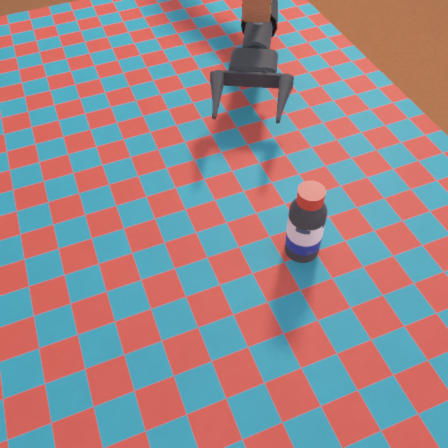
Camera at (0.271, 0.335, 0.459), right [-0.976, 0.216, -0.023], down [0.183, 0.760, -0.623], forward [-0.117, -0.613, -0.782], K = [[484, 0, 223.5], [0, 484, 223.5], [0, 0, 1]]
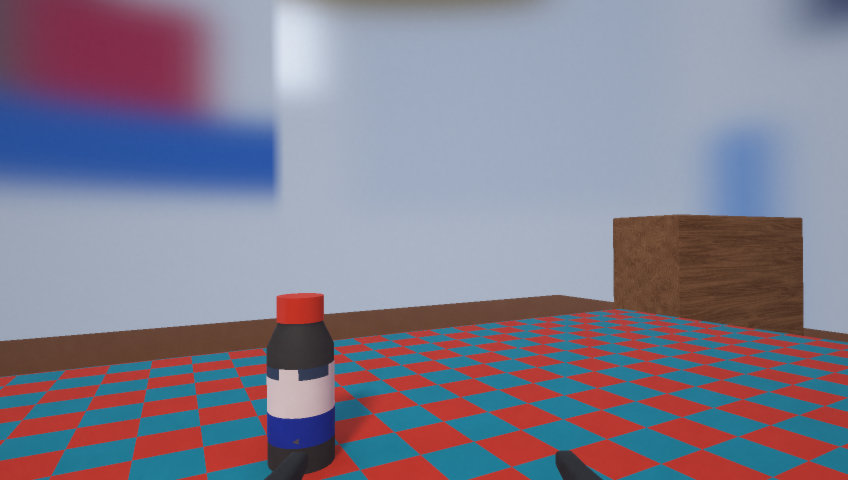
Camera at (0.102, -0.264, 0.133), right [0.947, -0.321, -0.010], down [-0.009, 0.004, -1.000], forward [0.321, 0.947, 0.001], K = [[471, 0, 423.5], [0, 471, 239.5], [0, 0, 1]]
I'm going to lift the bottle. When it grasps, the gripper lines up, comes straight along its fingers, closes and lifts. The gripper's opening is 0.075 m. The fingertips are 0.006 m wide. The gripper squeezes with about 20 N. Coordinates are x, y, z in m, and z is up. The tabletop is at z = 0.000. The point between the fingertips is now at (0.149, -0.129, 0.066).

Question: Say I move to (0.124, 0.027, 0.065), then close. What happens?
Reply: It's held firmly, and lifts cleanly.

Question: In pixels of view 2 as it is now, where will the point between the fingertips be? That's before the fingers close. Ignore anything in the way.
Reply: (304, 353)

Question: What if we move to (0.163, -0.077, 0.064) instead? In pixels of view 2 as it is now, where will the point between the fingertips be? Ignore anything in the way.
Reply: (421, 403)

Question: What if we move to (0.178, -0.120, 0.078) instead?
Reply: (500, 399)
